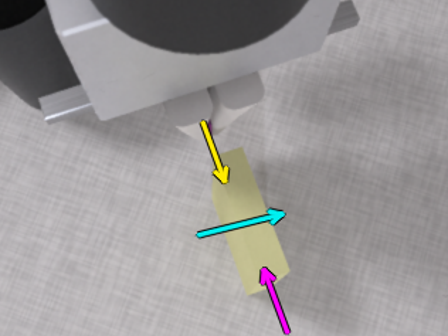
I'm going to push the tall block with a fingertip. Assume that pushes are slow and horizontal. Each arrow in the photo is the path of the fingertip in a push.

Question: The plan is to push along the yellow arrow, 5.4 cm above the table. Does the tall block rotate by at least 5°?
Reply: No
